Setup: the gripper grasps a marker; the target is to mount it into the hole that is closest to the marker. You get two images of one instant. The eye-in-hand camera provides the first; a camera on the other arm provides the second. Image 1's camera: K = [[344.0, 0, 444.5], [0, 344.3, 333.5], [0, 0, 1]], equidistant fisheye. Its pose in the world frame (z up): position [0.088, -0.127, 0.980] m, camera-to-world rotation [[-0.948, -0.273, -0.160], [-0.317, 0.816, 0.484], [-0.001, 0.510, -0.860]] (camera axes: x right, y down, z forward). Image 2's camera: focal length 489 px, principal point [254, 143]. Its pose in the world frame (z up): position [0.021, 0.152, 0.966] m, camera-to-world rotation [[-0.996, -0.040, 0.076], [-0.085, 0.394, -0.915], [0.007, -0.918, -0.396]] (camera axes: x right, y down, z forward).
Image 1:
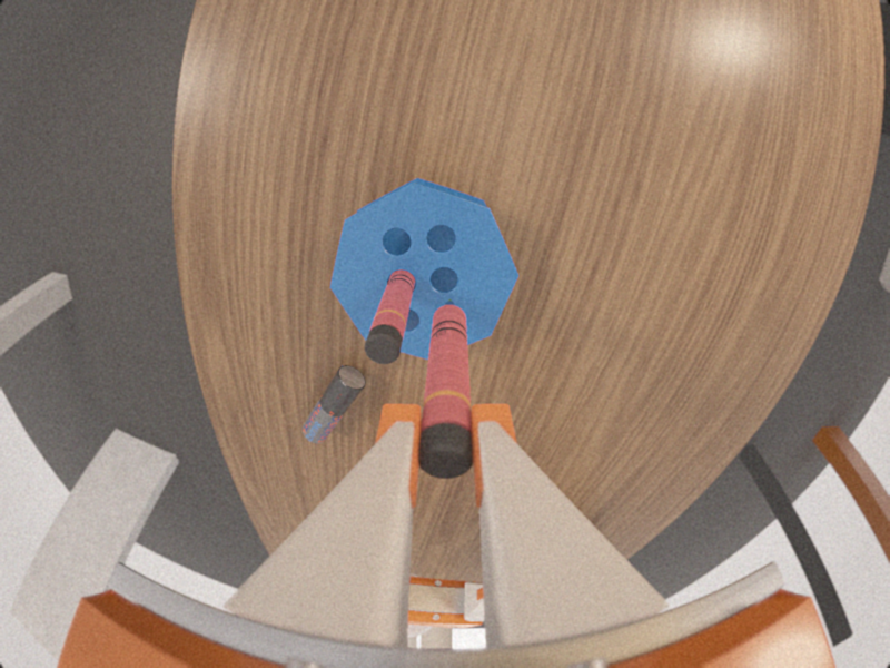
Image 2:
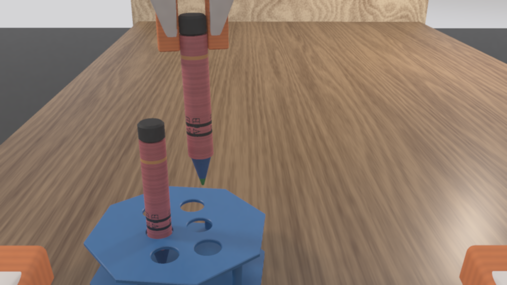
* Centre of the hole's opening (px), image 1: [444, 280]
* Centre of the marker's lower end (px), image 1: [450, 300]
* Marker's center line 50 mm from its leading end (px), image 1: [448, 370]
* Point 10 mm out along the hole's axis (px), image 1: [443, 288]
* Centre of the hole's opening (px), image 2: [199, 224]
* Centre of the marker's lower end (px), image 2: [202, 184]
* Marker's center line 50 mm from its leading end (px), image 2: [196, 92]
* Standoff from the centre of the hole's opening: 23.7 mm
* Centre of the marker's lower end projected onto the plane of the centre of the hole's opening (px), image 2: [204, 223]
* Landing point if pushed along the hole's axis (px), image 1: [449, 280]

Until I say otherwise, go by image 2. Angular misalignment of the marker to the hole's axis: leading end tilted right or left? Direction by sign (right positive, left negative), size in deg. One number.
1.3

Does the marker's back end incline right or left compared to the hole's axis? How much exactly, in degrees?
Left, 1.3°

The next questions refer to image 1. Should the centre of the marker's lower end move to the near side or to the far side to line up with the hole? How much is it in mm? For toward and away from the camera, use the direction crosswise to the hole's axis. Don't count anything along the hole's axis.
Far side, 0.2 mm
